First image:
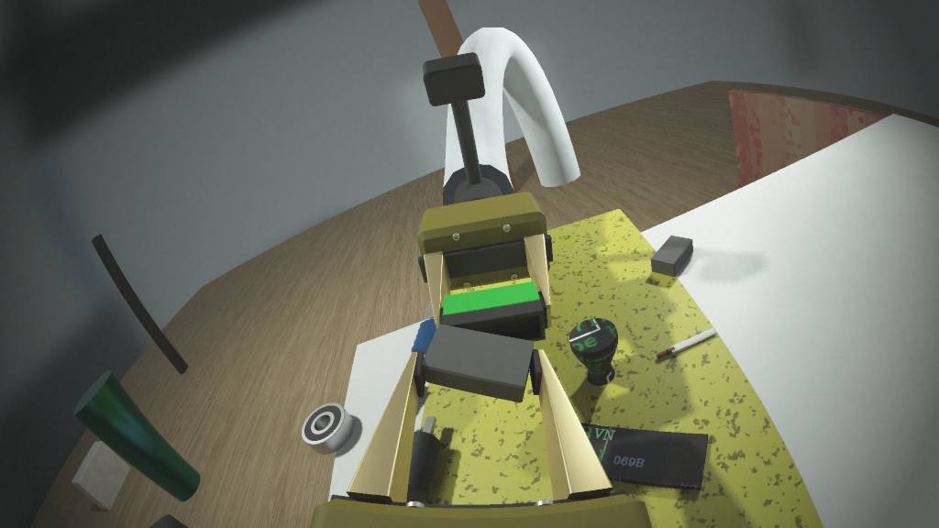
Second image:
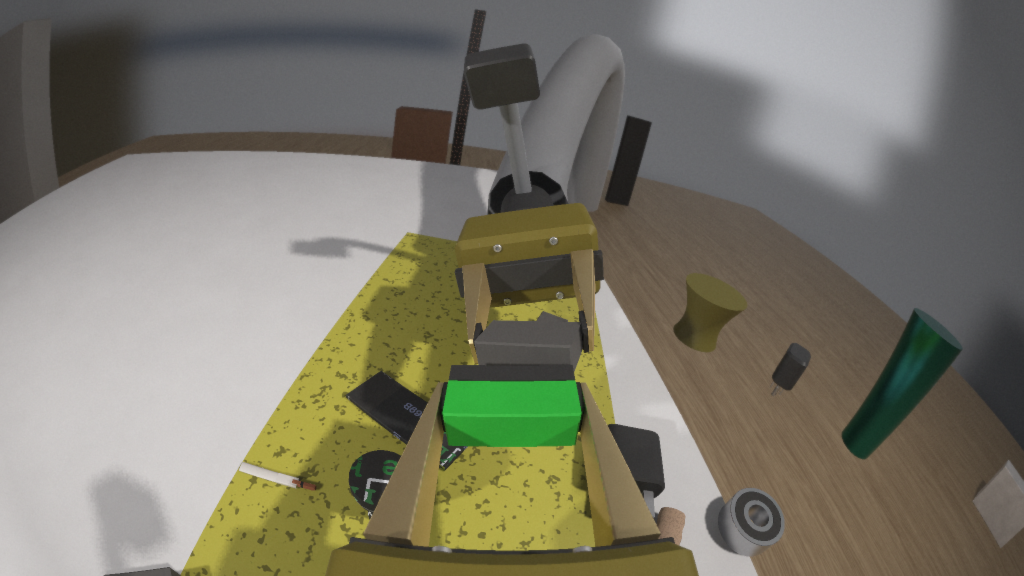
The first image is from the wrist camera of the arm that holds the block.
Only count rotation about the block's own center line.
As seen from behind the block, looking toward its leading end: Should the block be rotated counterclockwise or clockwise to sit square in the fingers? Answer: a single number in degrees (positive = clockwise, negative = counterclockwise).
2
